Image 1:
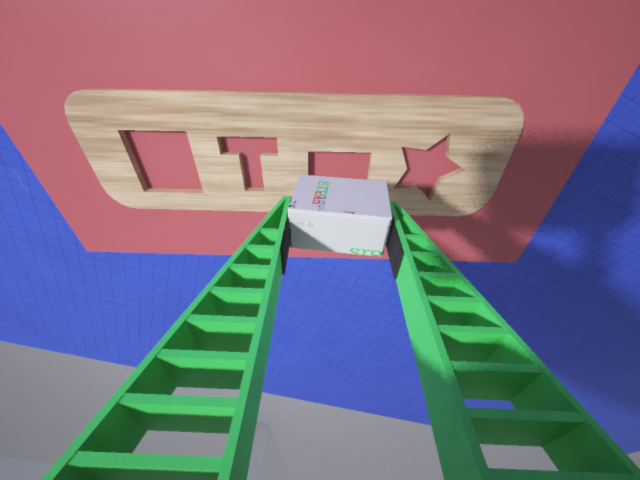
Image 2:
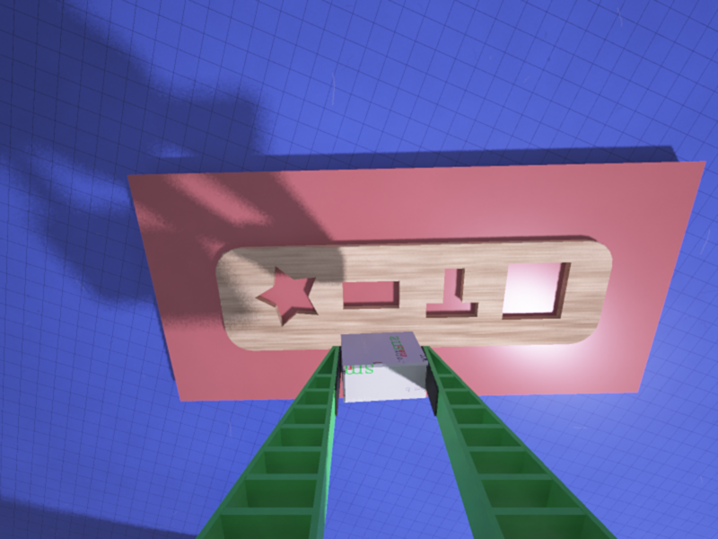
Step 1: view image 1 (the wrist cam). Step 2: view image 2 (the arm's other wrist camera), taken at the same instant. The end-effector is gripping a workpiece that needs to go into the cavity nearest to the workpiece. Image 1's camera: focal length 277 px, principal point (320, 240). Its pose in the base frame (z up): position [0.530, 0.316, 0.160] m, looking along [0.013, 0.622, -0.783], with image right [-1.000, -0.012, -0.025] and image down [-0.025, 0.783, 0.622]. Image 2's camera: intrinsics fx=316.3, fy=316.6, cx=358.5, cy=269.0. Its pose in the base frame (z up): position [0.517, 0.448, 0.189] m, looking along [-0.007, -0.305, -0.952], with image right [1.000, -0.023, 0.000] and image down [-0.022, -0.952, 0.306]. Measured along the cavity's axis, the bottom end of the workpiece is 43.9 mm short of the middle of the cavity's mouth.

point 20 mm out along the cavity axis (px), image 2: (372, 310)
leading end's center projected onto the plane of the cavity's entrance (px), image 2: (372, 307)
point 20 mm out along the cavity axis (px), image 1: (340, 184)
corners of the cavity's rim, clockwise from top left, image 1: (307, 151), (372, 152), (368, 182), (308, 181)
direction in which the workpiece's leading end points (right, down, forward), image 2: [-0.08, -0.29, 0.95]
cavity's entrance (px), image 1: (338, 167)
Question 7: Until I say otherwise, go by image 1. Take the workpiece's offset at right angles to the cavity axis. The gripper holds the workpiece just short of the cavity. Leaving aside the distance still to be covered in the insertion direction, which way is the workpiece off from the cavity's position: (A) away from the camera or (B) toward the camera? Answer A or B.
B
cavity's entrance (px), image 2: (371, 295)
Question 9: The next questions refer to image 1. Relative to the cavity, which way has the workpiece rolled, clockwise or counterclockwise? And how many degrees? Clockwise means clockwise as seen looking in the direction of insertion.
1 degree clockwise
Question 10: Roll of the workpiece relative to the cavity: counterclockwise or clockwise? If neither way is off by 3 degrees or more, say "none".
none
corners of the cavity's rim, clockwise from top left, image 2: (341, 282), (400, 280), (399, 308), (343, 309)
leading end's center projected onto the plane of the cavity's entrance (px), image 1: (338, 153)
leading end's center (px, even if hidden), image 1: (341, 195)
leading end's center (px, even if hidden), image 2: (376, 347)
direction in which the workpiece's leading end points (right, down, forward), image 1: [0.11, -0.63, 0.77]
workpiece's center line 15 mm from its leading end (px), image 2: (381, 367)
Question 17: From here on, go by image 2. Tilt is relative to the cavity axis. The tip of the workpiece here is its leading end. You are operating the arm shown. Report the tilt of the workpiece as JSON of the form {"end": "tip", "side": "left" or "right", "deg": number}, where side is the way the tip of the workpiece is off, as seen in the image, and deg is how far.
{"end": "tip", "side": "left", "deg": 5}
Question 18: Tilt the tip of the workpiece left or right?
Right
